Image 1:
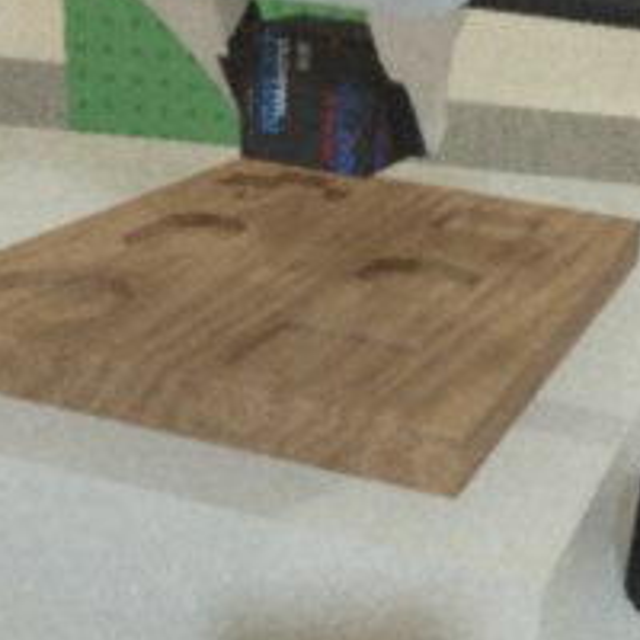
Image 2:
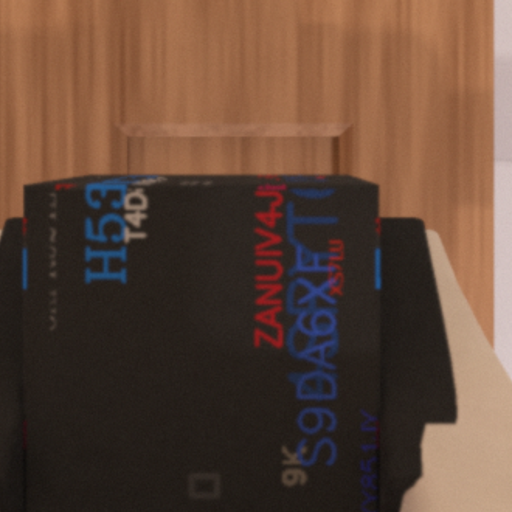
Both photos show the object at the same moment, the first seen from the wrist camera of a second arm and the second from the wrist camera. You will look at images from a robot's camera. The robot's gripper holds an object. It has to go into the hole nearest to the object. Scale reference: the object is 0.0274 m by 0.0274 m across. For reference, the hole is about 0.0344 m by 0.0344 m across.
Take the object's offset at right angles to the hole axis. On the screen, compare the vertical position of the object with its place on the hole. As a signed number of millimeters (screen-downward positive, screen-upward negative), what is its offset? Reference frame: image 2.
+1 mm
